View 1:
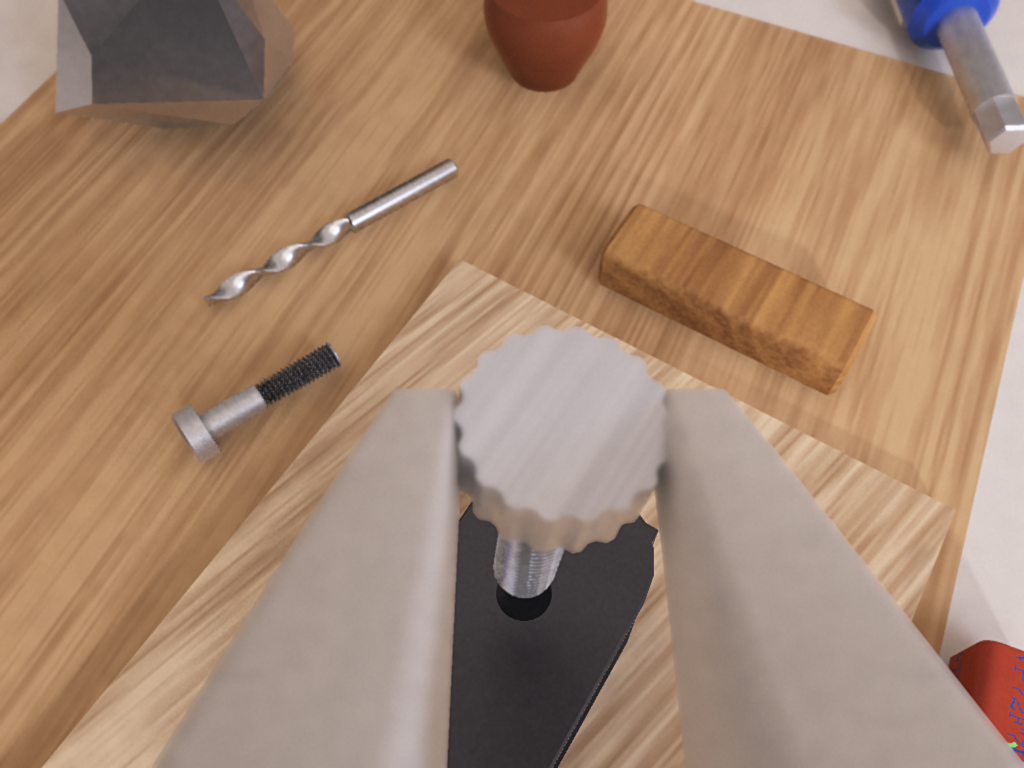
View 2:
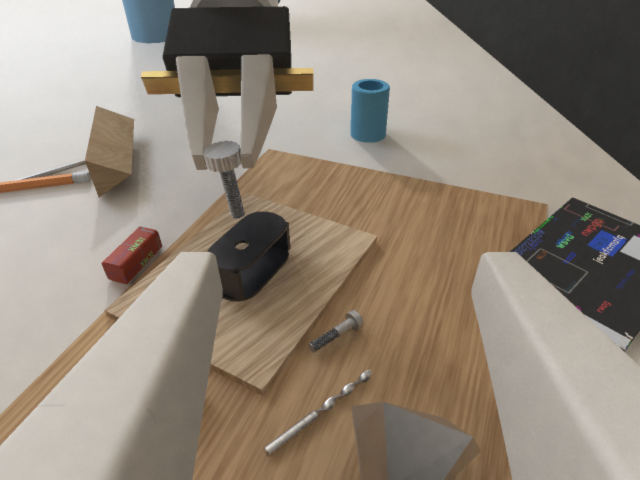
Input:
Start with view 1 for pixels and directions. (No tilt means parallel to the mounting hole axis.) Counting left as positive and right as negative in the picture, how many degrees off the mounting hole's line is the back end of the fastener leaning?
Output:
-4.6°

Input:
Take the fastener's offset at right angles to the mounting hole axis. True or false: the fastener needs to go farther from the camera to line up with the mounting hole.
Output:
True
